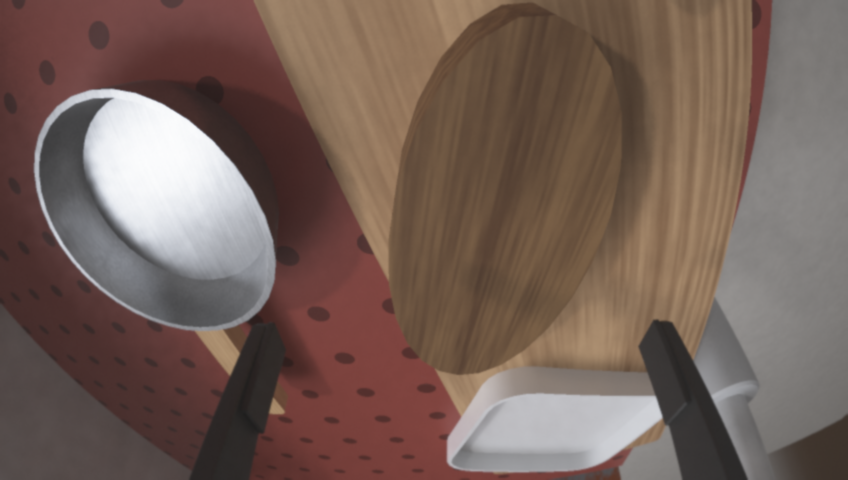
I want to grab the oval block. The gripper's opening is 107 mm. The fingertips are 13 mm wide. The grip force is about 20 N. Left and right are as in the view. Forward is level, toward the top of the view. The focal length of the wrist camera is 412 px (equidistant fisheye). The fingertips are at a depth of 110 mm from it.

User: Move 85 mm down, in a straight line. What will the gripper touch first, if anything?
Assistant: The oval block

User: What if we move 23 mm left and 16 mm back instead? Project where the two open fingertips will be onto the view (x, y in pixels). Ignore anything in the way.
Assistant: (229, 359) and (561, 367)

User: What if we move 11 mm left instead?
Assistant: (248, 333) and (614, 335)

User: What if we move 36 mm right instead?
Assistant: (406, 341) and (731, 324)

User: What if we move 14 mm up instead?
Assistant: (268, 377) and (659, 371)

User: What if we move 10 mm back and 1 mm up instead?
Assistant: (288, 358) and (634, 355)

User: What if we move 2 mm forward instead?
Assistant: (279, 331) and (647, 328)
